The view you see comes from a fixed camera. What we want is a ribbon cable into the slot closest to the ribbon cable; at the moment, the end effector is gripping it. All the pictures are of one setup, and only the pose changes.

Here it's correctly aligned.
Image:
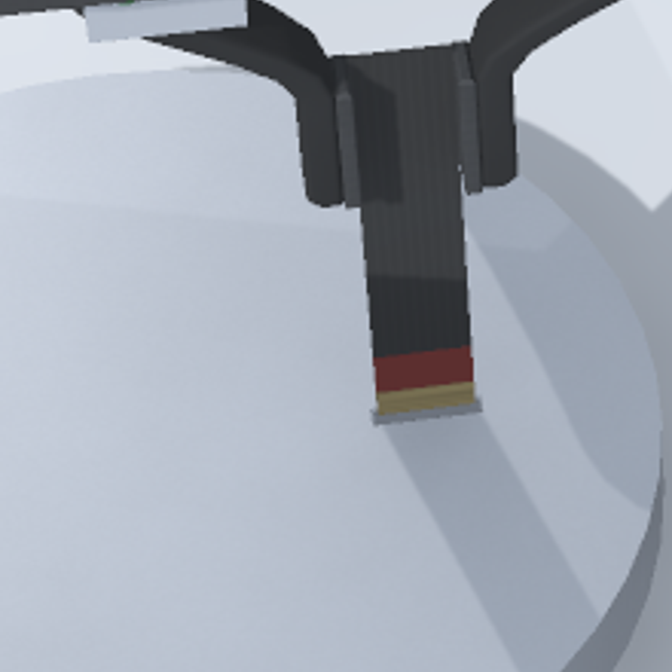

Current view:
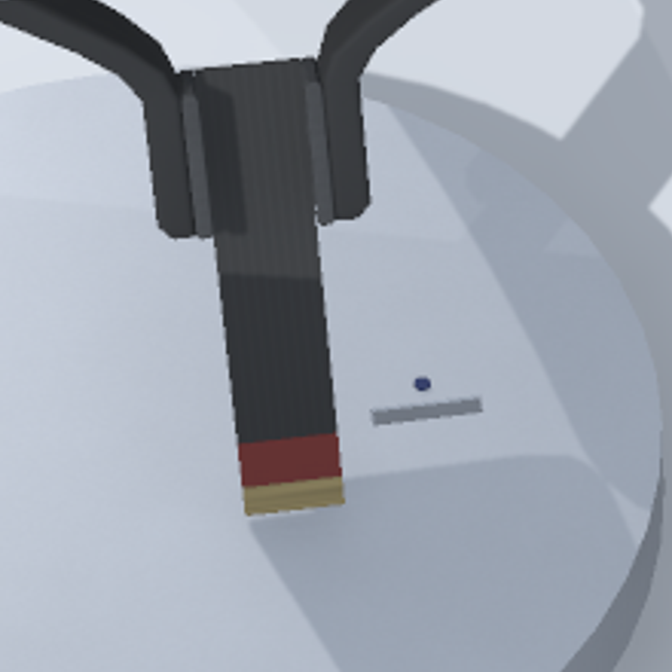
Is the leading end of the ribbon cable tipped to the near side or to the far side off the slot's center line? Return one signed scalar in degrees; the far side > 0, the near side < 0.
-16
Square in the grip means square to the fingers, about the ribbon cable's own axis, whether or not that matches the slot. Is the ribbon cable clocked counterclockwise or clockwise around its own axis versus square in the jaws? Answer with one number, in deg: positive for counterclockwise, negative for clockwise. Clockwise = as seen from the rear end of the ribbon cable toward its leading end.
0
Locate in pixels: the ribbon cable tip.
(294, 507)

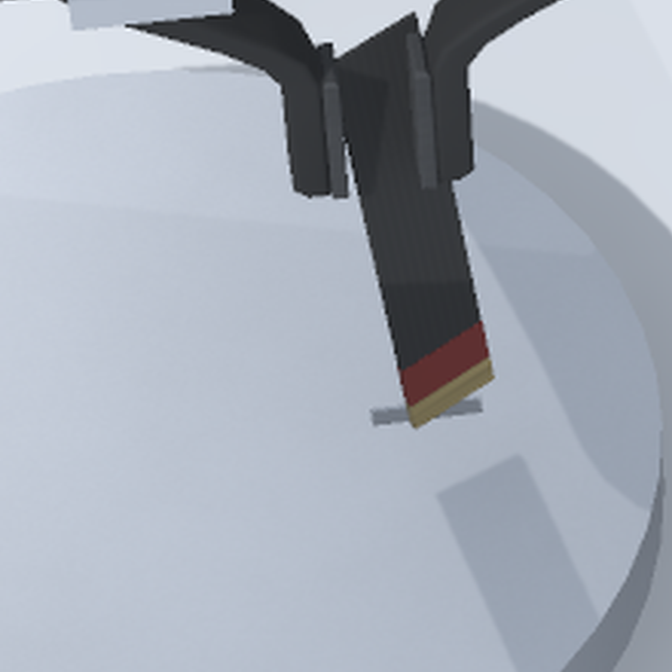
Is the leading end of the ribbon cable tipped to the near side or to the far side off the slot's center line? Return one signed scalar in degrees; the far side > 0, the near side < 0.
-2
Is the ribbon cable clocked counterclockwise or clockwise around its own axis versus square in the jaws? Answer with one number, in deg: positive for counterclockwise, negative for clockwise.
29
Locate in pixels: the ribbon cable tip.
(452, 401)
